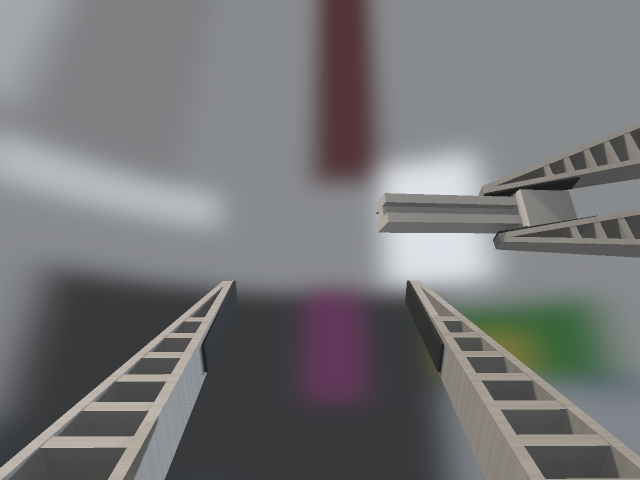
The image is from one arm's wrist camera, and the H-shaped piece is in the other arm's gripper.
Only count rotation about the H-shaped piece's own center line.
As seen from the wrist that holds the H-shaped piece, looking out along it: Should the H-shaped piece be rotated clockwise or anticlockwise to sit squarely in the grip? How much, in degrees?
7° clockwise
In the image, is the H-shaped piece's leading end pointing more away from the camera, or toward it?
toward
